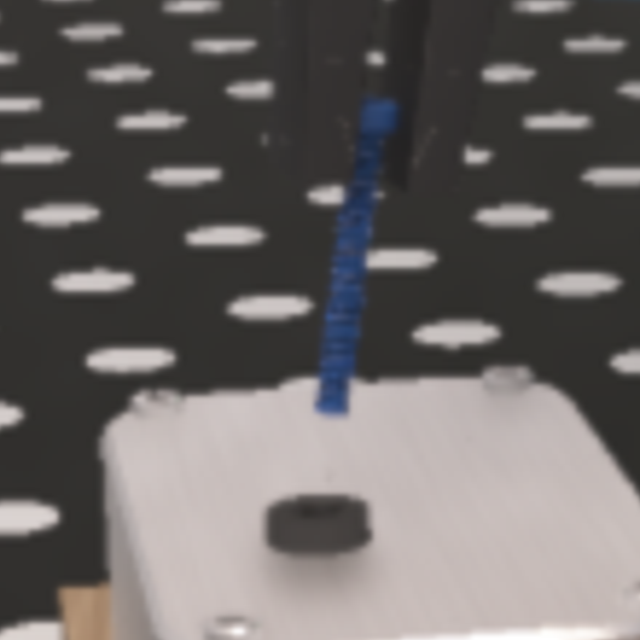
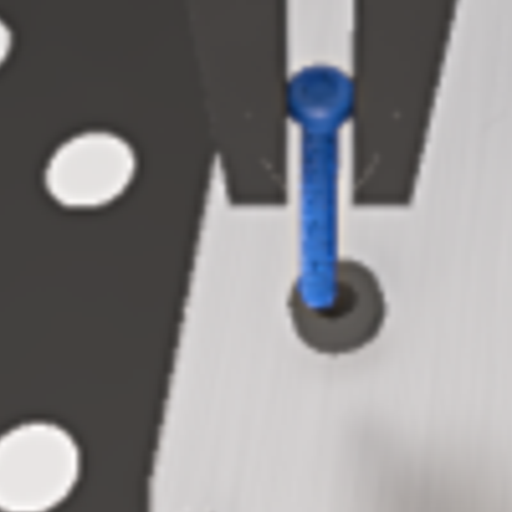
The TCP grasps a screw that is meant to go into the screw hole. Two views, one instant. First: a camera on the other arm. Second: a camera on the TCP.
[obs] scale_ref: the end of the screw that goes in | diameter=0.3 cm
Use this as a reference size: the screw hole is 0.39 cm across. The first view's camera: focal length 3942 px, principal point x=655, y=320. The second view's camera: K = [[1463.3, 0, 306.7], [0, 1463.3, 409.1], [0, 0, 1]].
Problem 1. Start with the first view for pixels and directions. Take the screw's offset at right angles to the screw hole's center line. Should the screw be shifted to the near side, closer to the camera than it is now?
No
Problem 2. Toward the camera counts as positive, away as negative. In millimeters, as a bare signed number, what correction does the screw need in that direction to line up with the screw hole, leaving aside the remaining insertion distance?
-5.2
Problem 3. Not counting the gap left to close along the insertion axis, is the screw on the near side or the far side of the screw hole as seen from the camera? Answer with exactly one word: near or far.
near
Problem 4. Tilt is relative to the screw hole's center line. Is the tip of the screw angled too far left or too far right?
Too far left
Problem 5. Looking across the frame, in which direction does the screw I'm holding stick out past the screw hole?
To the right.
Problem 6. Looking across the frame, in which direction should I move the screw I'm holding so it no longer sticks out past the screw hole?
To the left.
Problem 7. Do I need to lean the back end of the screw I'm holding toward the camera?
Yes.
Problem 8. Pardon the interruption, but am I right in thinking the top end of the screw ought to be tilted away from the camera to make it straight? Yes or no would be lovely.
No
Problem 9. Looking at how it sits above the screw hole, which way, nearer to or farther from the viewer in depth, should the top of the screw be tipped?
Toward the viewer
